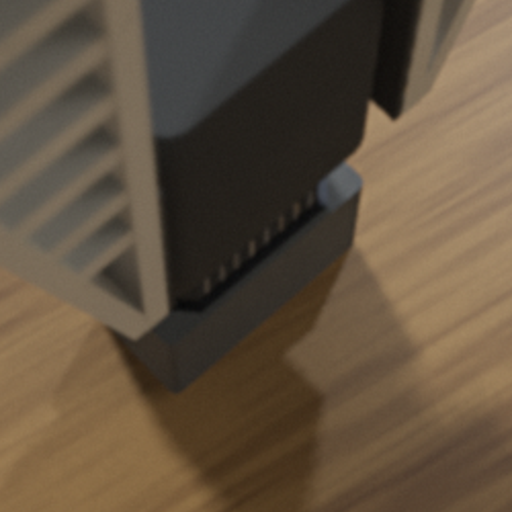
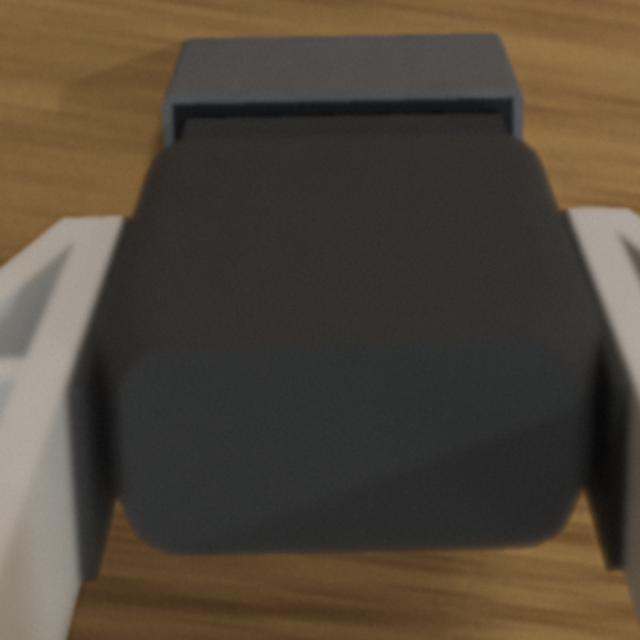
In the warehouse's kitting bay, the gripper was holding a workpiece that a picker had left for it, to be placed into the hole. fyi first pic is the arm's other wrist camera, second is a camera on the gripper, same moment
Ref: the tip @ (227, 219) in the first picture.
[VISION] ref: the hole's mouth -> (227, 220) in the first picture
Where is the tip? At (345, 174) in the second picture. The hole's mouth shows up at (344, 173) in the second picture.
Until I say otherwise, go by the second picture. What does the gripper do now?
It's lined up and straight, so guide it straight in.
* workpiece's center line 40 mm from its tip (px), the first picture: (222, 13)
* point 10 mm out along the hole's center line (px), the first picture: (226, 178)
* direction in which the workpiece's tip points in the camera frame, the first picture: [0.00, 0.32, 0.95]
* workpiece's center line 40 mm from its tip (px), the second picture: (349, 447)
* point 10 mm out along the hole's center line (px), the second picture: (345, 223)
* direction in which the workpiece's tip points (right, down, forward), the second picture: [-0.01, -0.28, 0.96]
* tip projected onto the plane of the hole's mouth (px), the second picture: (345, 173)
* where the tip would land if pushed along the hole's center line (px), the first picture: (227, 220)
